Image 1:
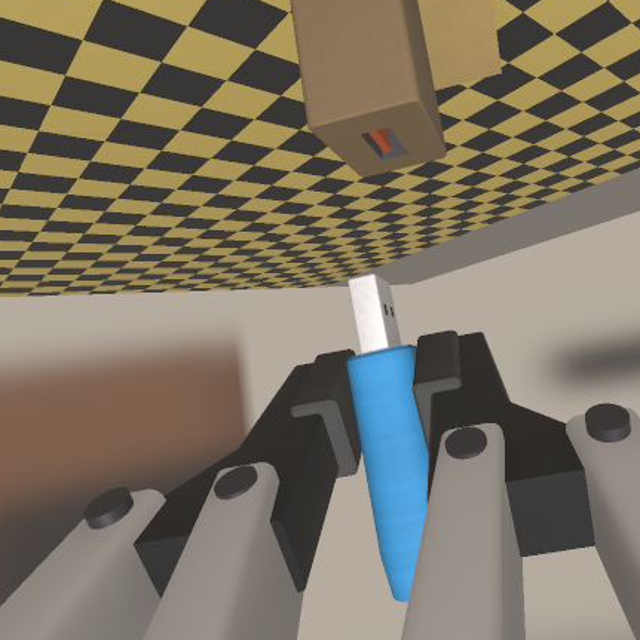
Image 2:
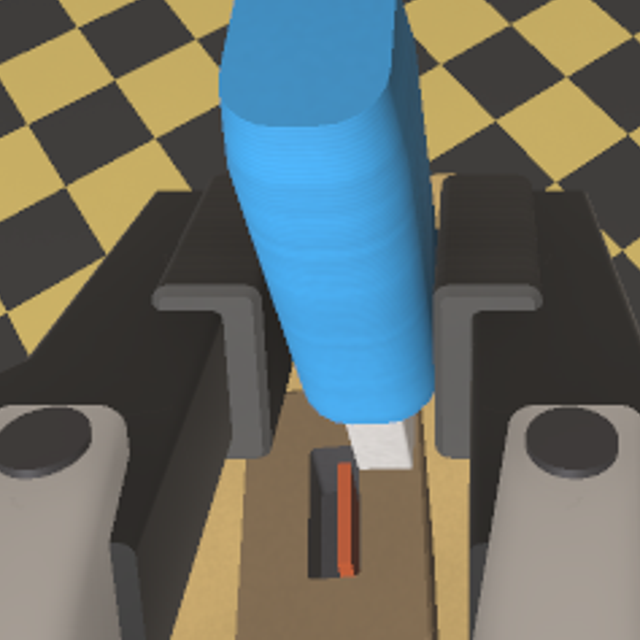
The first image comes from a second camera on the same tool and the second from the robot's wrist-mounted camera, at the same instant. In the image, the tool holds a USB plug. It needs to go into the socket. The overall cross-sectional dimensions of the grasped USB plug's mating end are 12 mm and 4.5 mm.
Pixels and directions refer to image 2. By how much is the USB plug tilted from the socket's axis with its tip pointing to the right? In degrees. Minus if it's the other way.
2

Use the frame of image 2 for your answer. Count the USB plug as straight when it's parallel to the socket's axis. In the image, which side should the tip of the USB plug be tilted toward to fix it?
Left
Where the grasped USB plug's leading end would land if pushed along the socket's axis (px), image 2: [402, 499]
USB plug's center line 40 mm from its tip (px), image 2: [326, 107]
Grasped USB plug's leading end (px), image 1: [369, 280]
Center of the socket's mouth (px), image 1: [385, 144]
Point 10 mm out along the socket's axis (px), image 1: [395, 199]
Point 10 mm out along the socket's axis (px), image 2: [324, 469]

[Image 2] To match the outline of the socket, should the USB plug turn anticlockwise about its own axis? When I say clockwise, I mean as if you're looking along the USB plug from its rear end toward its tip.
Yes
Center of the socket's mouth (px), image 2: [334, 509]
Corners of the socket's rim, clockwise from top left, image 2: [309, 448], [359, 444], [360, 575], [307, 580]
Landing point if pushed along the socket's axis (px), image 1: [350, 154]
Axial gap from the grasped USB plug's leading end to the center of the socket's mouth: 22.9 mm
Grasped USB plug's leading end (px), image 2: [389, 398]
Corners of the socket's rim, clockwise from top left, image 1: [360, 134], [389, 126], [408, 154], [382, 160]

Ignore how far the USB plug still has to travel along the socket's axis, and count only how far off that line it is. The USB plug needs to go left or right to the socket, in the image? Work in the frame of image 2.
Left

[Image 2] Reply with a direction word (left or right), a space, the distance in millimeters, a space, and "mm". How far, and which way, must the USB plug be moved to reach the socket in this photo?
left 6.8 mm
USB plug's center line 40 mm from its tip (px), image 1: [417, 531]
